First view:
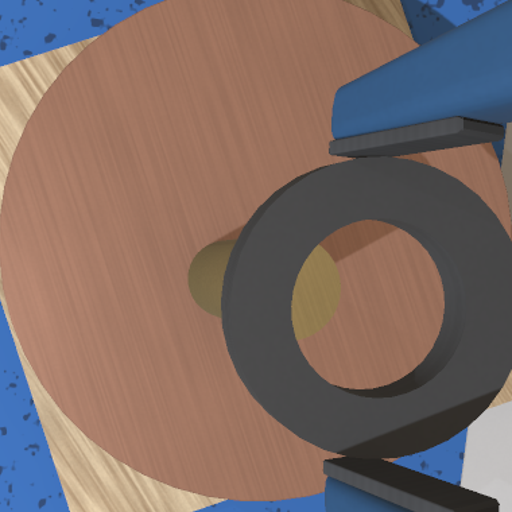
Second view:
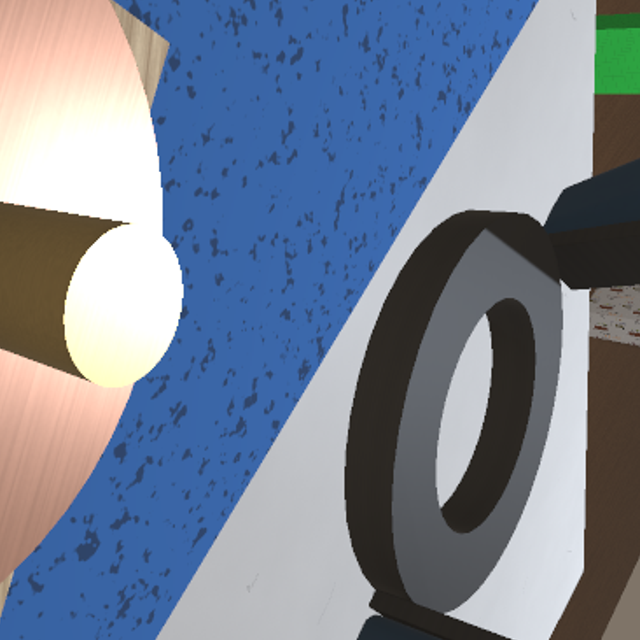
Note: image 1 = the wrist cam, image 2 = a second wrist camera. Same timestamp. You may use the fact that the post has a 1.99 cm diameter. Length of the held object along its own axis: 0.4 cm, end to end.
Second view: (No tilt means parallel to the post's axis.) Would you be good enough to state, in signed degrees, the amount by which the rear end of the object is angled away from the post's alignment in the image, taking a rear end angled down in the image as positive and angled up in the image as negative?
-3°
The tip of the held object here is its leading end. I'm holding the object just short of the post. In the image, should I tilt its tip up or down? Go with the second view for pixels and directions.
Up
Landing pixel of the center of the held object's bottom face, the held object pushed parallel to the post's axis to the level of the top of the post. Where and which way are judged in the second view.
x=147, y=324
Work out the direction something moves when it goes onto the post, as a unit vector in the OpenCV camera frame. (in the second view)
[-0.71, -0.22, 0.67]
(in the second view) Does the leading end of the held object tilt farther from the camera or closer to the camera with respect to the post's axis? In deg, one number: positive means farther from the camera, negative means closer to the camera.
1
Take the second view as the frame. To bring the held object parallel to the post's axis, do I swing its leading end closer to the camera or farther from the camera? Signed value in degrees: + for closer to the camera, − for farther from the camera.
1
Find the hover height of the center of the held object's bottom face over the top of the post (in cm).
3.82 cm
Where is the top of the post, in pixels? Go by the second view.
x=127, y=307
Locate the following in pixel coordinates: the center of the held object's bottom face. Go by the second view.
x=444, y=406
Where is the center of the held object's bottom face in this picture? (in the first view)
x=361, y=304
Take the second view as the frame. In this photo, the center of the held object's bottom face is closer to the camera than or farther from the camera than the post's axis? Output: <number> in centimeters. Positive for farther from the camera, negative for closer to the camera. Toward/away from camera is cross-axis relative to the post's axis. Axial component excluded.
0.44
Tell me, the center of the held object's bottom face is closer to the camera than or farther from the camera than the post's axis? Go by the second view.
farther
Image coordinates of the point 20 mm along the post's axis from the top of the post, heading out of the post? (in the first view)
x=334, y=293
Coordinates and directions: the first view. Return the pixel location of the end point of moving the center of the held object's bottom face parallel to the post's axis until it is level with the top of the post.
x=263, y=288
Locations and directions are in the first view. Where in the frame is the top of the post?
x=288, y=287
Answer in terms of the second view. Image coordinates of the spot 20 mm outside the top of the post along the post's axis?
x=262, y=342
